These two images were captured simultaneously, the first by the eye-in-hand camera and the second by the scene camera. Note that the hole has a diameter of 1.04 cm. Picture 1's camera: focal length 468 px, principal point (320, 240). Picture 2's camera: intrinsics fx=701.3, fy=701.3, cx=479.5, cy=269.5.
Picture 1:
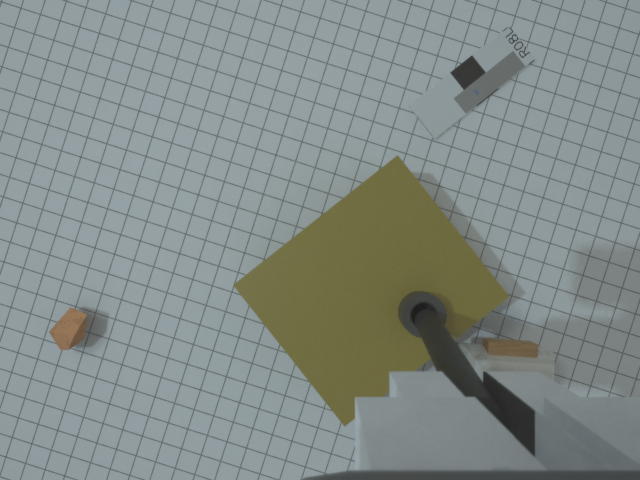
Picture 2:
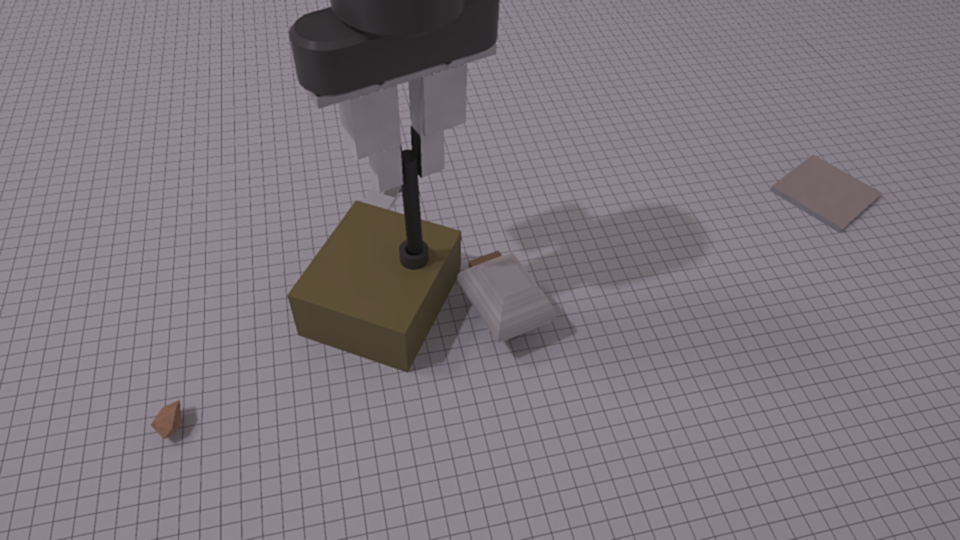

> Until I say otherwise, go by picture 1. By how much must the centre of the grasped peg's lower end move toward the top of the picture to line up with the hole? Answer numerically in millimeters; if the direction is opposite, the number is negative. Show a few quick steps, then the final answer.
Tip at (427, 321), hole at (424, 315)
Gap along the axis ≈ 2.9 mm
Pushed straight in, it lands at (425, 319)
Its miss has a component of 4.0 px toward the bottom of the picture
Scale that way ≈ 2.48 px/mm
Offset = 4.0 / 2.48 = 1.6 mm
Answer: 1.6
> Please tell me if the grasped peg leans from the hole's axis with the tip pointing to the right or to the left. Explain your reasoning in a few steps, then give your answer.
Tip at (427, 321)
50 mm back along its center line: (453, 368)
If it were straight, that would be at (466, 350)
The difference has a component of 12.6 px to the left
At about 3.44 px/mm, that's 12.6 / 3.44 = 3.7 mm
Its rear end leans asin(3.7 / 50) = 4° that way, so its tip points to the right
Answer: right
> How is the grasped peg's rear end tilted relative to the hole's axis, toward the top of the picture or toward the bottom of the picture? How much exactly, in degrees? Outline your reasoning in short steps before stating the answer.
Tip at (427, 321)
50 mm back along its center line: (453, 368)
If it were straight, that would be at (466, 350)
The difference has a component of 17.7 px toward the bottom of the picture
At about 3.44 px/mm, that's 17.7 / 3.44 = 5.1 mm
Its rear end leans asin(5.1 / 50) = 6° that way, so its tip points toward the top of the picture
Answer: down, 6°
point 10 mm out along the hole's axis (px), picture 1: (430, 320)
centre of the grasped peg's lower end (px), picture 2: (415, 246)
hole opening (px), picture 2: (413, 248)
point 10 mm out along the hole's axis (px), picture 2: (413, 237)
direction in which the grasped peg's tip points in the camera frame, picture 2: [-0.02, 0.56, 0.83]
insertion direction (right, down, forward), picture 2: [-0.03, 0.66, 0.75]
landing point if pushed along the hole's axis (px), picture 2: (415, 250)
